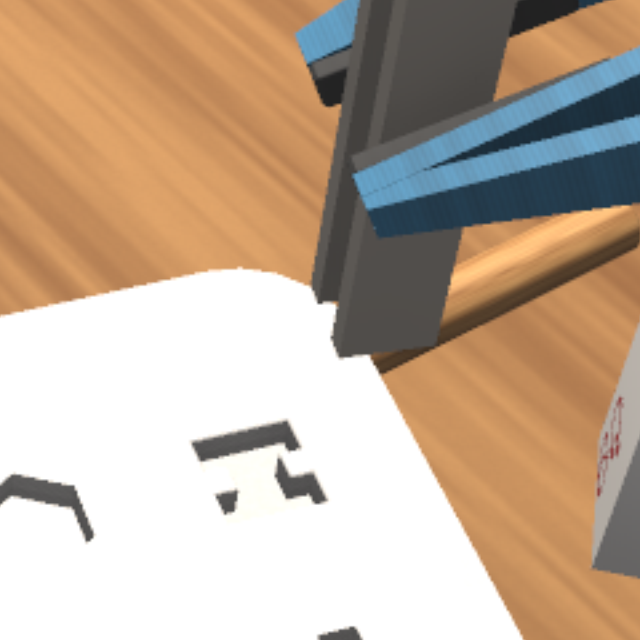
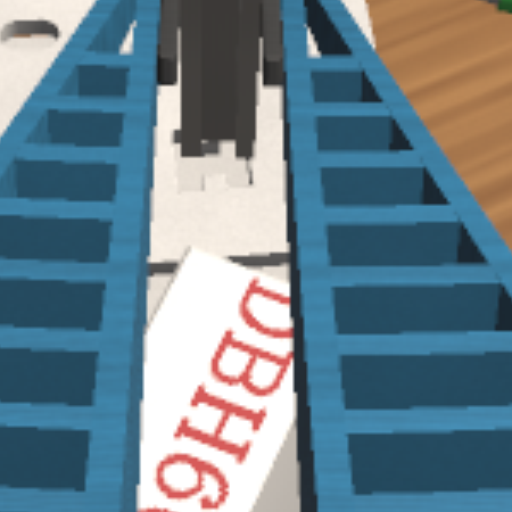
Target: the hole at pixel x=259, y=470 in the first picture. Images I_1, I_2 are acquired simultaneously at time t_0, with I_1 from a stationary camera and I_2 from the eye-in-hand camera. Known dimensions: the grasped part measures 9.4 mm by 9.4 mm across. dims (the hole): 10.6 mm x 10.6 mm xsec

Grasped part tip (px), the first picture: [372, 314]
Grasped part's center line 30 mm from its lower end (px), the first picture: [417, 91]
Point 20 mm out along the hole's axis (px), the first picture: [281, 346]
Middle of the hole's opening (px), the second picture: [211, 157]
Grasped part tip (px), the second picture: [218, 128]
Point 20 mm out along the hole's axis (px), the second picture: [211, 81]
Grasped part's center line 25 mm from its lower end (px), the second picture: [220, 15]
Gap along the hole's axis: 21.9 mm
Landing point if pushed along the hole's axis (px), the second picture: [217, 210]
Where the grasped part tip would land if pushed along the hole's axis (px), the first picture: [341, 452]
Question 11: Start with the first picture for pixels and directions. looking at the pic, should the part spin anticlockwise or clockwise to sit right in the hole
anticlockwise
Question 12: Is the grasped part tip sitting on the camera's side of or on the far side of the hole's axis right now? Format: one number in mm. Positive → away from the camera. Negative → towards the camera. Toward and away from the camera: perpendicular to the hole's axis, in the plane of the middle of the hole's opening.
4.6
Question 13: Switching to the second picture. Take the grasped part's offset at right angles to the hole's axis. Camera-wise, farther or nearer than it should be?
Nearer
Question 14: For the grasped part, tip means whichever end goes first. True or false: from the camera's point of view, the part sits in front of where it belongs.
True
